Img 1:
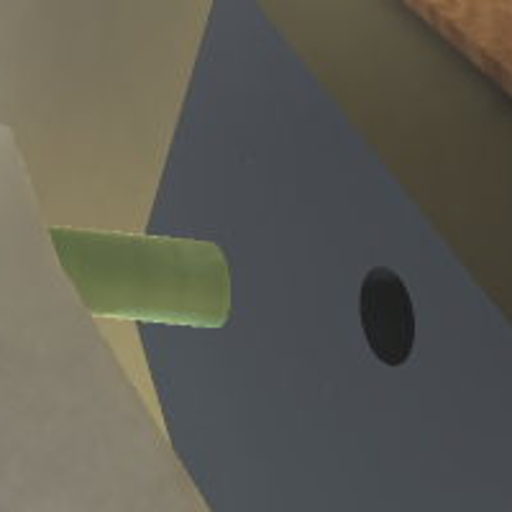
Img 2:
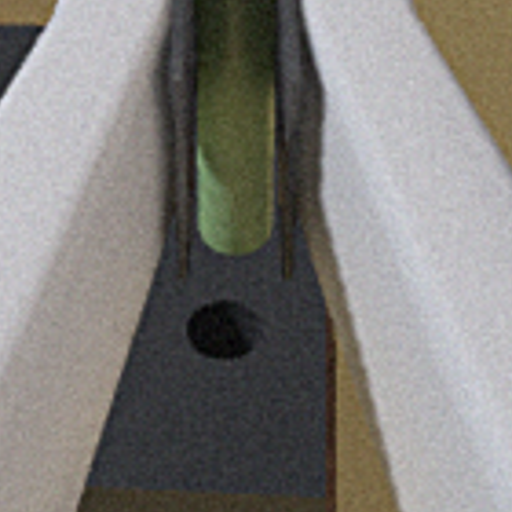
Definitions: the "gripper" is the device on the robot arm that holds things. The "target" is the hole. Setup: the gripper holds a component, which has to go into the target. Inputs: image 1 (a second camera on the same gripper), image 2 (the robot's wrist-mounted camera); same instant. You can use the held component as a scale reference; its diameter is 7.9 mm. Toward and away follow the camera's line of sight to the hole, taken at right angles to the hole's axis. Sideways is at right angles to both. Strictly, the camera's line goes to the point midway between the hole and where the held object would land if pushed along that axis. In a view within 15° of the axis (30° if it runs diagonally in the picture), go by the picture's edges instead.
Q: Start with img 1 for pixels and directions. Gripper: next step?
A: Tilt the component's tail end 2 degrees away from the camera, pivoting on its tip. Move the component 0.6 mm down in the image and 1.4 mm away from the camera. Then slide it straight in.
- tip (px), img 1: (212, 284)
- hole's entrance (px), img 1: (385, 314)
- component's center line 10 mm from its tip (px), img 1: (113, 274)
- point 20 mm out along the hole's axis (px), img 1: (186, 286)
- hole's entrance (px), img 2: (224, 329)
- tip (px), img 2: (235, 226)
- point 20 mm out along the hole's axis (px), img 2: (223, 209)
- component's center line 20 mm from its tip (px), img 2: (235, 94)
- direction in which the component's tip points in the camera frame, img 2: [0.00, 0.77, 0.64]
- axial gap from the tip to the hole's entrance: 18.0 mm
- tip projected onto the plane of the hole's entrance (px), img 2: (235, 334)
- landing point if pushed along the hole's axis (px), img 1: (393, 309)
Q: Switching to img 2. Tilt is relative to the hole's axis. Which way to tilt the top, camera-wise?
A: Away from the camera.
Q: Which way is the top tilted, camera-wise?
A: Toward the camera.
